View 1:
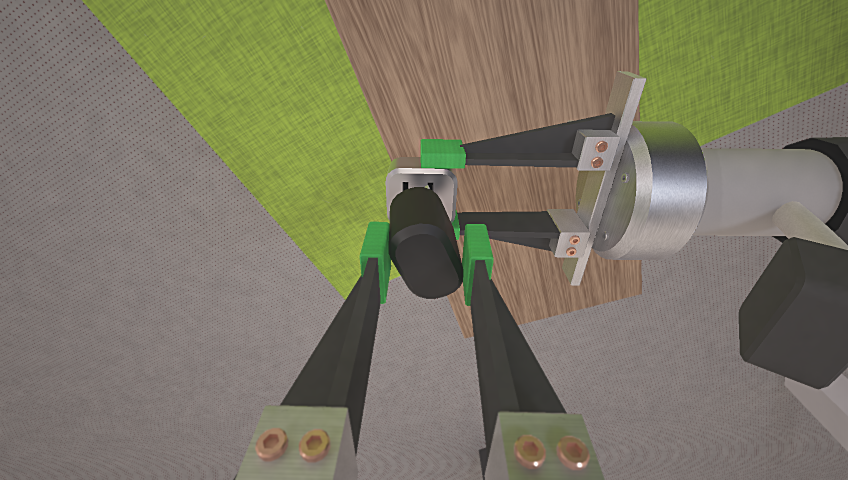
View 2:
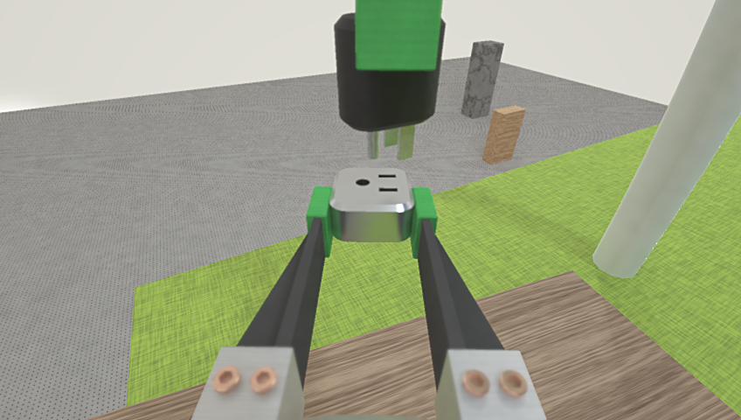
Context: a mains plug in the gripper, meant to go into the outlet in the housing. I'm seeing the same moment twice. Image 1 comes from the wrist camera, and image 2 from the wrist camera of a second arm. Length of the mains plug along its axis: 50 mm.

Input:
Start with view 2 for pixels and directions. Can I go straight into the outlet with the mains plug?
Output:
No. Swing the mains plug's back end 4.6° to the far side, pivoting on its tip. Roll it 23.8° clockwise, as seen from its back end. Shift the mains plug 4.0 mm left and 1.8 mm to the far side. Then push it straight in.
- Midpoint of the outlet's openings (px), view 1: (417, 198)
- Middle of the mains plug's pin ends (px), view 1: (421, 204)
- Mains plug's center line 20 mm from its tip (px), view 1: (423, 226)
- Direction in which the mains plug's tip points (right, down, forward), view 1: [-0.06, -0.56, 0.83]
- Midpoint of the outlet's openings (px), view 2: (376, 182)
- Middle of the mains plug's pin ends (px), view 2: (386, 154)
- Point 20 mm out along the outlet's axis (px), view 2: (376, 139)
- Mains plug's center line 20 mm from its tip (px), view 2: (387, 106)
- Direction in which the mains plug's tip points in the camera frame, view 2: [0.00, 0.79, 0.61]
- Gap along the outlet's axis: 14.2 mm
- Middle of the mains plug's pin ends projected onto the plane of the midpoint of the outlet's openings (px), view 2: (385, 184)
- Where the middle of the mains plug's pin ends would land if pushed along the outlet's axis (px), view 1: (421, 191)

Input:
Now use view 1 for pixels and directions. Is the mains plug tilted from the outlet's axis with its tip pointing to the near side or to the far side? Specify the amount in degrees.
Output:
Near side, 0.2°
